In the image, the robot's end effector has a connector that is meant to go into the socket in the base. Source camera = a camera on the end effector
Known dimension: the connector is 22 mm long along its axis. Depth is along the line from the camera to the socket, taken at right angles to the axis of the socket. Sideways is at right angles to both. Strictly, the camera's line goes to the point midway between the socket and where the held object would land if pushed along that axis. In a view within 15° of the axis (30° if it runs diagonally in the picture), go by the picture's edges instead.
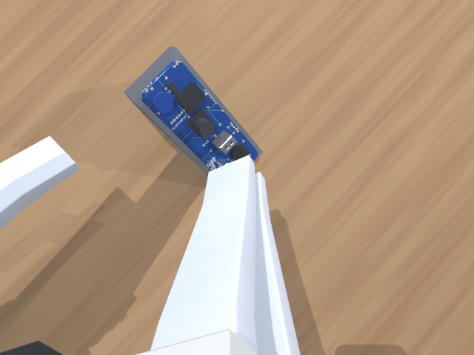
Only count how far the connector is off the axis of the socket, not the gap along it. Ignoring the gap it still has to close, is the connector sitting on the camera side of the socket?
Yes

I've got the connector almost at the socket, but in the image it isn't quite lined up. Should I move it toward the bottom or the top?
top

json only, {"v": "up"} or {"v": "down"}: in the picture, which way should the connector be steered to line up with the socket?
{"v": "up"}

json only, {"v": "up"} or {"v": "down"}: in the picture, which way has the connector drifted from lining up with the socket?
{"v": "down"}
